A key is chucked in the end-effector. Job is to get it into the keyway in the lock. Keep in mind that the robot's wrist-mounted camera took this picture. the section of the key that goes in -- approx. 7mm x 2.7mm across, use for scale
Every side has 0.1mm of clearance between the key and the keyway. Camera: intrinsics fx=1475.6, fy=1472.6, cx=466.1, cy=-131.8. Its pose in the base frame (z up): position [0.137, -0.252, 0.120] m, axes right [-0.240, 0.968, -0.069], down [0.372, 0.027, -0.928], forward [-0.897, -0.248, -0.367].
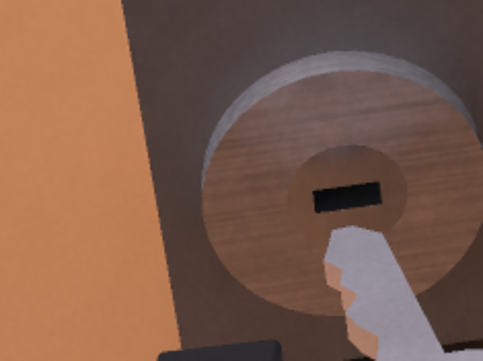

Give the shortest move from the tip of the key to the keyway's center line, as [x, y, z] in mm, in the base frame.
[-0.4, 0.9, -0.9]
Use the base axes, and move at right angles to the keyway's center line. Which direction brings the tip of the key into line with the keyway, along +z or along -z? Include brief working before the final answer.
Move right ≈ 0.9 mm, along [-0.38, 0.92, 0.01]
Move to the far side ≈ 0.9 mm, along [0.00, 0.01, -1.00]
z: 0.9 × 0.01 + 0.9 × -1.0 = -0.9 mm
Answer: -z
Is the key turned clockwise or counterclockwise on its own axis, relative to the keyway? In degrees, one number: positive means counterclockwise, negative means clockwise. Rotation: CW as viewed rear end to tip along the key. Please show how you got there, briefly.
Across its tip, its midline runs from [333, 242] to [353, 237]
Matched to the keyway, that would run from [333, 242] to [353, 237]
So it's rolled about 0°
Answer: 0
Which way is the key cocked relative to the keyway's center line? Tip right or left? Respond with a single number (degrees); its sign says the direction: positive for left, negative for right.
+9
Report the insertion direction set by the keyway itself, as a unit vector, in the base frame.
[-0.92, -0.38, 0.00]
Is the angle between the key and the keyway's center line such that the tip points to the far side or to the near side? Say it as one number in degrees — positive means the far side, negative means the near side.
+8
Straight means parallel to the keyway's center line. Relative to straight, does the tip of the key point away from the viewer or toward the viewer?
away
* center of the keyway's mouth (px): [347, 197]
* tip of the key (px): [343, 240]
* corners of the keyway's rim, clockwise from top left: [312, 190], [379, 180], [382, 203], [315, 213]
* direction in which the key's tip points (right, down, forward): [-0.28, -0.21, 0.94]
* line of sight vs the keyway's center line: 34°
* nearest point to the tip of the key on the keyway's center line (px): [353, 246]
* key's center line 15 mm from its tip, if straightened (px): [355, 335]
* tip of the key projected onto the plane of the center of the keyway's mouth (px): [337, 191]
